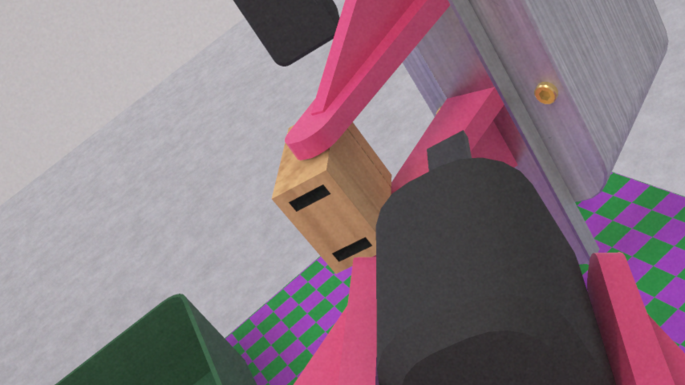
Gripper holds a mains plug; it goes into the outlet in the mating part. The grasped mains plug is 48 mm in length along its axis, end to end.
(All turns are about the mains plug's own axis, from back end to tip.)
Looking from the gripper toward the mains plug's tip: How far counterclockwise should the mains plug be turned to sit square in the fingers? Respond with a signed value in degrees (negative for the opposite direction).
-30
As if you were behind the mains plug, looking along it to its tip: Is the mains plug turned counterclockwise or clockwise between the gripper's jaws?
Counterclockwise
